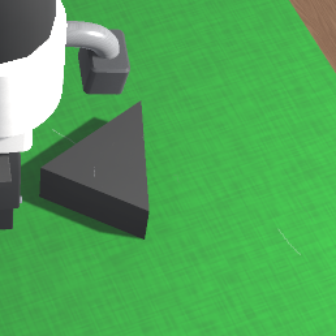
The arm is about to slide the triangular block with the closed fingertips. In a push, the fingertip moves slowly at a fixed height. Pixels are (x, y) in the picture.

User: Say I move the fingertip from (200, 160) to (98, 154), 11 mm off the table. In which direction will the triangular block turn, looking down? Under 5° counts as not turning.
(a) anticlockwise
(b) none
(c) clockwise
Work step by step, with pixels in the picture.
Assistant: In the picture, it goes mostly left.
The center of mass is at (108, 173). Projected to the push's height, it's at (108, 178).
The push's line passes above the center of mass.
Pushing left, above the center of mass, turns it counterclockwise.
Answer: a
